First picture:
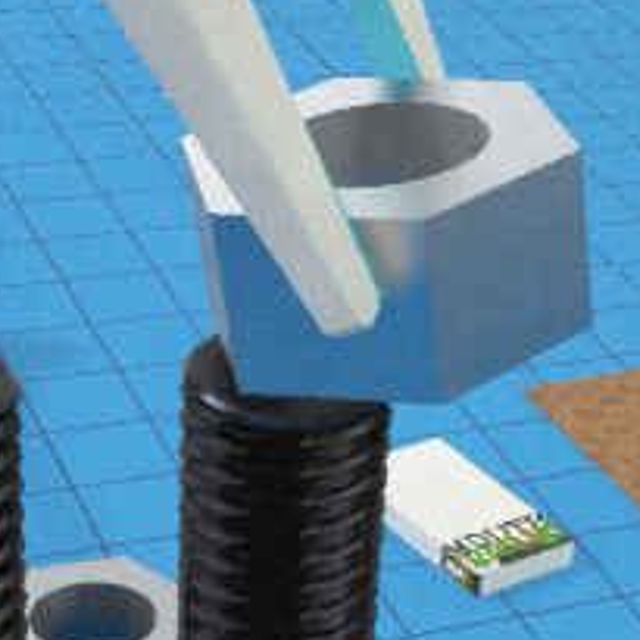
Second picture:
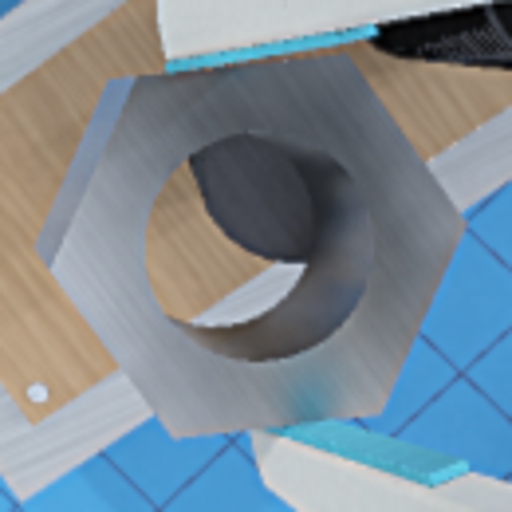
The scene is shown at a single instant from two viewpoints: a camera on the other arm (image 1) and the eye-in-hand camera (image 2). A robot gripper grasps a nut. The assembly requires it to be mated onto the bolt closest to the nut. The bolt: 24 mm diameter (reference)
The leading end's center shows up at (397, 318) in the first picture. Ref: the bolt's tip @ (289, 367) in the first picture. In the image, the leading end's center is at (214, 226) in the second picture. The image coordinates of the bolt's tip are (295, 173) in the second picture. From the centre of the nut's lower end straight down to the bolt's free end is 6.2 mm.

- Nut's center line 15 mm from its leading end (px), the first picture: (382, 191)
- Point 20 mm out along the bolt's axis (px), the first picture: (296, 200)
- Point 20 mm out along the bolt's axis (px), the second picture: (316, 193)
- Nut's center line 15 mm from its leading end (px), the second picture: (246, 241)
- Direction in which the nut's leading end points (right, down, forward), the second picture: [-0.03, -0.05, 1.00]
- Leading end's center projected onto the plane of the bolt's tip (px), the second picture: (212, 219)
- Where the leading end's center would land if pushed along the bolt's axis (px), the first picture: (393, 368)
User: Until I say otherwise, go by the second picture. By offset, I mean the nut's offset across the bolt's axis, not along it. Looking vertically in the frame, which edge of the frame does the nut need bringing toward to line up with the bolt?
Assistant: The top edge
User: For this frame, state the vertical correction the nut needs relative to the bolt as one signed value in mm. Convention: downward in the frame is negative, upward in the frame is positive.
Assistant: +6 mm
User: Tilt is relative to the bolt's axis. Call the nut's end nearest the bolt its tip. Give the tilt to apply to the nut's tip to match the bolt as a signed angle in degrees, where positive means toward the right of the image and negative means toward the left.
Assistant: +10.0°
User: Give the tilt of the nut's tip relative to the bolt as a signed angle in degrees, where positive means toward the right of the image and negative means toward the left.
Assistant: -10.0°
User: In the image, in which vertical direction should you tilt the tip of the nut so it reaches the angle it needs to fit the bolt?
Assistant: Up
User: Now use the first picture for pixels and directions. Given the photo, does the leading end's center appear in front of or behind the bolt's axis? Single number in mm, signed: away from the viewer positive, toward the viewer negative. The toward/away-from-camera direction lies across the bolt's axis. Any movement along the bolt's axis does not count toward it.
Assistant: 1
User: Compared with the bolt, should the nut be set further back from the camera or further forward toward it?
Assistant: Further forward
